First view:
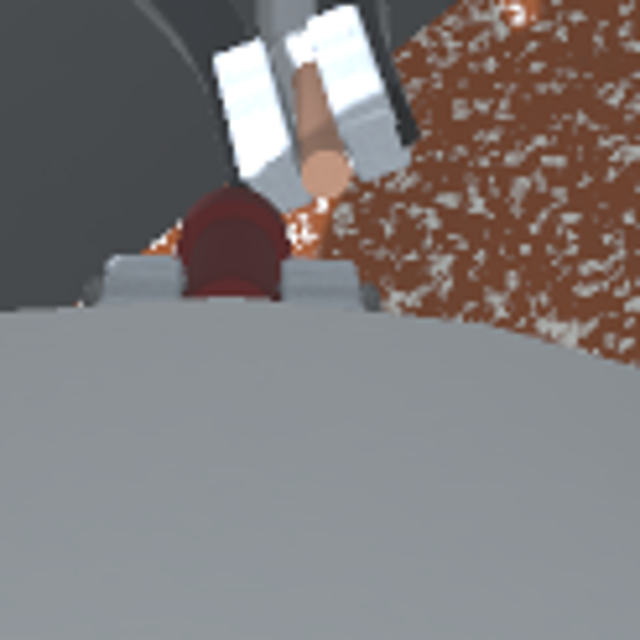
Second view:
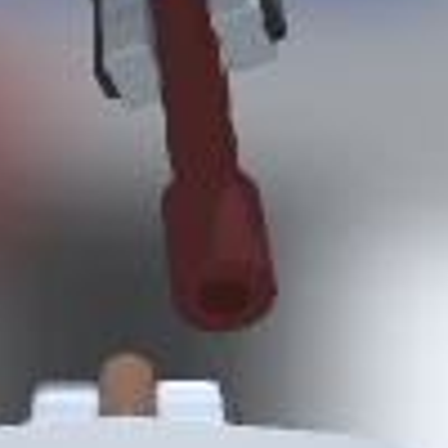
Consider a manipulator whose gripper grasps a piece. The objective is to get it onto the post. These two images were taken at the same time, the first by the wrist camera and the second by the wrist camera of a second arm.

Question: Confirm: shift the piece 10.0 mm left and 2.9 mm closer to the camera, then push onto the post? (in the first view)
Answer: Not yet. That move goes the wrong way. Swing the piece's back end 11° farther from the camera, pivoting on its leading end. Shift the piece 10.0 mm right and 2.9 mm closer to the camera. Then slide it straight on.
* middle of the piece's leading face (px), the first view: (234, 243)
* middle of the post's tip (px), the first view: (325, 174)
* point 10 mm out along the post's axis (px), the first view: (329, 202)
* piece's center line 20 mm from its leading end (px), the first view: (233, 268)
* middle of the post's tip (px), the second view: (127, 376)
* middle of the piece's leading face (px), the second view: (224, 298)
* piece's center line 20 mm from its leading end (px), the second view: (205, 167)
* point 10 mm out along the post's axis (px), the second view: (127, 314)
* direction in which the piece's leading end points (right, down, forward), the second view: [0.07, 0.55, -0.83]
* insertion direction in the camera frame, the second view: [0.00, 0.39, -0.92]
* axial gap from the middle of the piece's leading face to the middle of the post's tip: 12.4 mm
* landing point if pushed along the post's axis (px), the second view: (230, 373)
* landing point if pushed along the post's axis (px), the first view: (234, 206)

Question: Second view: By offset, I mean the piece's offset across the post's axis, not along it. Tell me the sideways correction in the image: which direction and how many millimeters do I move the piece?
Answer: Left, 10.4 mm

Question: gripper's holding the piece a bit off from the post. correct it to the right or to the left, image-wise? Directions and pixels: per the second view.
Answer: to the left

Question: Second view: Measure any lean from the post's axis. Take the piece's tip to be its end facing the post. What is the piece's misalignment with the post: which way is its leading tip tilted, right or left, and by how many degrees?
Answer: Right, 4 degrees

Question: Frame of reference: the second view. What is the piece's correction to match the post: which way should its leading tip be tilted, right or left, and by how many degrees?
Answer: Left, 4 degrees
